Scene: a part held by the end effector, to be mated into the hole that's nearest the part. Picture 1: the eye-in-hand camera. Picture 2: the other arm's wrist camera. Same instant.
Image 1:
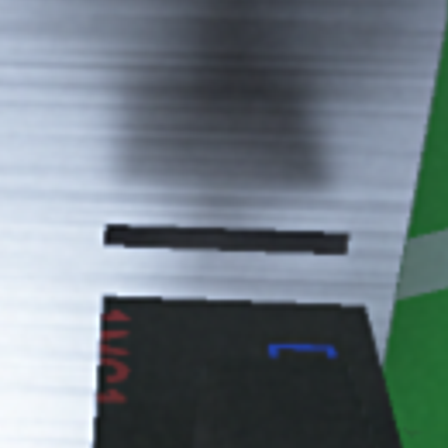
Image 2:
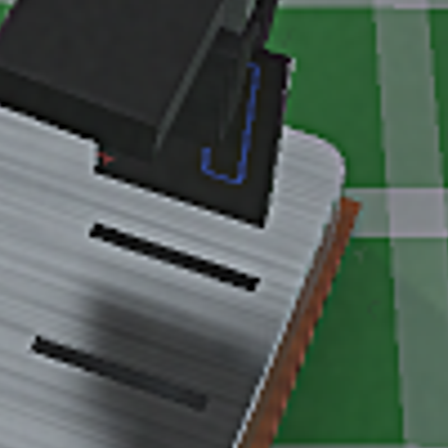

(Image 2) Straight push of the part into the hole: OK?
Yes. It's lined up and straight, so slide it straight in.
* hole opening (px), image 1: (225, 239)
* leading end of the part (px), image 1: (231, 308)
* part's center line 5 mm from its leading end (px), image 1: (234, 337)
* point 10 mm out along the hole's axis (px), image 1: (230, 289)
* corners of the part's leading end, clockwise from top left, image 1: (102, 293), (365, 303), (362, 323), (101, 313)
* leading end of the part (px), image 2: (180, 195)
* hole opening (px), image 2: (173, 257)
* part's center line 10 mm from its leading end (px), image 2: (186, 147)
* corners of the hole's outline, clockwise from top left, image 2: (94, 222), (259, 278), (253, 292), (87, 235)
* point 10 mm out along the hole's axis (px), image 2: (178, 211)
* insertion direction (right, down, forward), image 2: [-0.08, 0.71, 0.70]
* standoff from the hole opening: 13.5 mm
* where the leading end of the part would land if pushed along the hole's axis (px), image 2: (173, 257)
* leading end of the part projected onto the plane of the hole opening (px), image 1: (225, 240)
